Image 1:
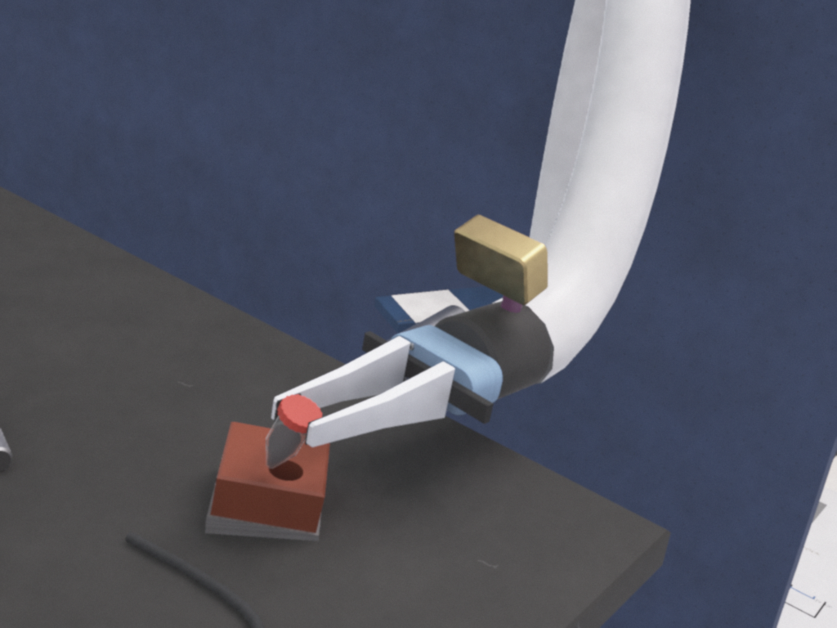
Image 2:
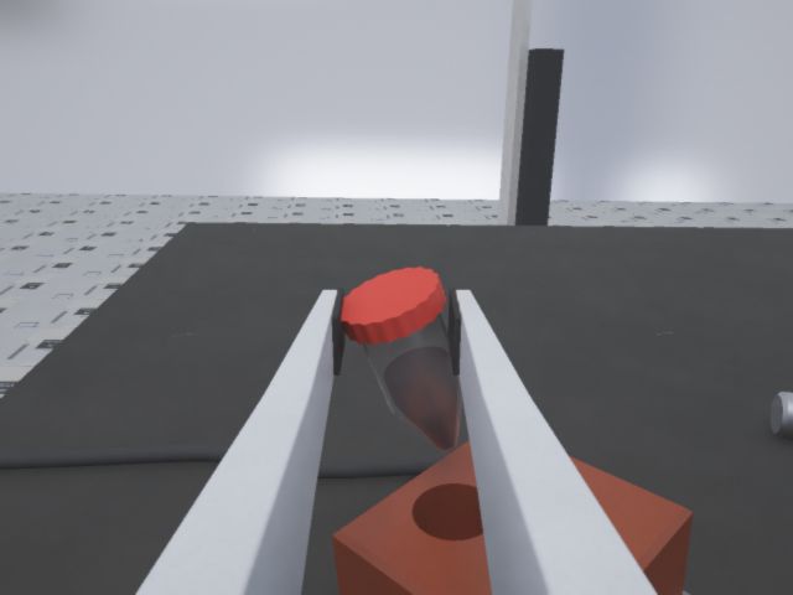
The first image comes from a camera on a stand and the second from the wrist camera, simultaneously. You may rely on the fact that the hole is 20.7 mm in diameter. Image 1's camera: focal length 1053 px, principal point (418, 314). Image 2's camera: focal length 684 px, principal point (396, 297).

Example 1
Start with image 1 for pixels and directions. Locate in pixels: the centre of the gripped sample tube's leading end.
(270, 465)
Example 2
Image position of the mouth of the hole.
(286, 470)
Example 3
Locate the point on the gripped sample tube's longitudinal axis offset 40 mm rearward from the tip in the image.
(297, 418)
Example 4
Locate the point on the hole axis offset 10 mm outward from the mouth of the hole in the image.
(289, 456)
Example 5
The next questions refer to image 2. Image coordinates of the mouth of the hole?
(454, 510)
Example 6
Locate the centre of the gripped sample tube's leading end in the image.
(447, 446)
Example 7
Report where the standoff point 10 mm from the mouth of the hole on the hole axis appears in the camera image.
(453, 476)
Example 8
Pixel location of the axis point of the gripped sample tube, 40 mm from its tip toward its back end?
(396, 317)
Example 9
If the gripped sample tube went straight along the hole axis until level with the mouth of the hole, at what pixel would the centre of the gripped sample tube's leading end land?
(448, 474)
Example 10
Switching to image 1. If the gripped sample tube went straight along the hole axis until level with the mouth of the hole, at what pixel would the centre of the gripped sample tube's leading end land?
(267, 477)
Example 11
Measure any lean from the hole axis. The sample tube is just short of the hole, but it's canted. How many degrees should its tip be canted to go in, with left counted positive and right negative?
-14°
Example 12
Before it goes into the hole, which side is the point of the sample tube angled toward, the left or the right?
It's angled toward the left.
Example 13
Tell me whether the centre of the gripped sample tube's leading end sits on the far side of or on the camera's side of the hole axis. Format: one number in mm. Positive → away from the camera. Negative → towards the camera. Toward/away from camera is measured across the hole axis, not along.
-11
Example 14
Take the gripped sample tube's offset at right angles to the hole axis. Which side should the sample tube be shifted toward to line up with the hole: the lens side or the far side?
the far side
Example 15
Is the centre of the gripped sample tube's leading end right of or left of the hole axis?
Left
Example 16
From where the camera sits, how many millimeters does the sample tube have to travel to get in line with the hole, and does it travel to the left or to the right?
10 mm, to the right
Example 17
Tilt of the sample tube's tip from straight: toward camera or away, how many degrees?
Away, 8°
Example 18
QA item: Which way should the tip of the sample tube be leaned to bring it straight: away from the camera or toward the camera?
The tip should be leaned 8° toward the camera.
